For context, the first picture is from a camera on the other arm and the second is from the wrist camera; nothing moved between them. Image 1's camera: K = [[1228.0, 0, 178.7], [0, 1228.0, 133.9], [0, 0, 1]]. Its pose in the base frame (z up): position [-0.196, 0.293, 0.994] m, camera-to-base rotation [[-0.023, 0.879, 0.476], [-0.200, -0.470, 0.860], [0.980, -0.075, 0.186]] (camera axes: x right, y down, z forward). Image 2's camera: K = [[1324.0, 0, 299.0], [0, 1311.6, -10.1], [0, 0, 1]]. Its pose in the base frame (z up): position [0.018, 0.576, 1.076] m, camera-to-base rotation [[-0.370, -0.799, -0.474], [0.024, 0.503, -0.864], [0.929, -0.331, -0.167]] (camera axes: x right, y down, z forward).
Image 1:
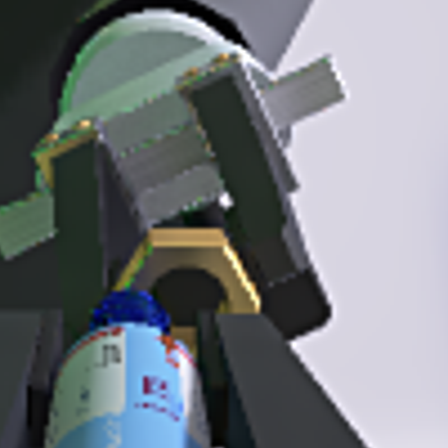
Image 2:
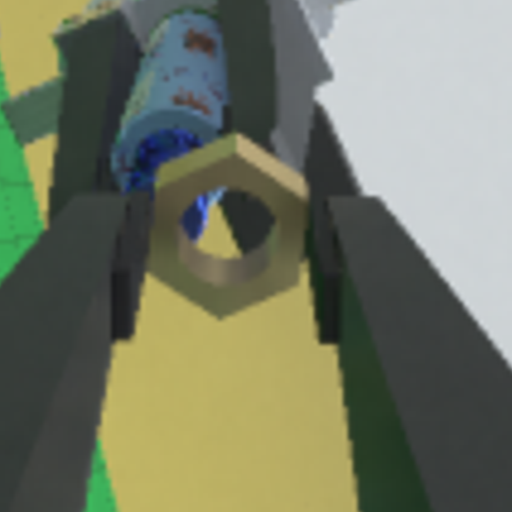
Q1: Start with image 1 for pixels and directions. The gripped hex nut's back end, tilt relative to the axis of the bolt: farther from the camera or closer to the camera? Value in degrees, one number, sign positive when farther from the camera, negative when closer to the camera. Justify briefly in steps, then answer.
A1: Leading end at [187, 307]
10 mm back along its center line: [184, 288]
If it were straight, that would be at [184, 288]
The difference has a component of 0.2 px farther from the camera
At about 6.12 px/mm, that's 0.2 / 6.12 = 0.0 mm
Its back end leans asin(0.0 / 10) = 0° that way
=> 0

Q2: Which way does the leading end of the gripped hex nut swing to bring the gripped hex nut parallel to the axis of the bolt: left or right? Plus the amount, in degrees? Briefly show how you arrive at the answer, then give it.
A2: Leading end at [187, 307]
10 mm back along its center line: [184, 288]
If it were straight, that would be at [184, 288]
The difference has a component of 0.0 px left
At about 6.33 px/mm, that's 0.0 / 6.33 = 0.0 mm
Its back end leans asin(0.0 / 10) = 0° that way
=> 0°
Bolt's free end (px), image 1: [128, 326]
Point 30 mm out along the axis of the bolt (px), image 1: [129, 271]
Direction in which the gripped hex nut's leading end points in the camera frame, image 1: [0.04, 0.16, -0.99]
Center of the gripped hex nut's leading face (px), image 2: [228, 211]
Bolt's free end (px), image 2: [162, 218]
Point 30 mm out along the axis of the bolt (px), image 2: [147, 305]
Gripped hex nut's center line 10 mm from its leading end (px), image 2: [227, 236]
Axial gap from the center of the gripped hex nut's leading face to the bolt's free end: 2.6 mm
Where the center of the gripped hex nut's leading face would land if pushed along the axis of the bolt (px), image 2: [228, 205]
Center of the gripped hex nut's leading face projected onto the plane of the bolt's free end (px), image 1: [188, 313]
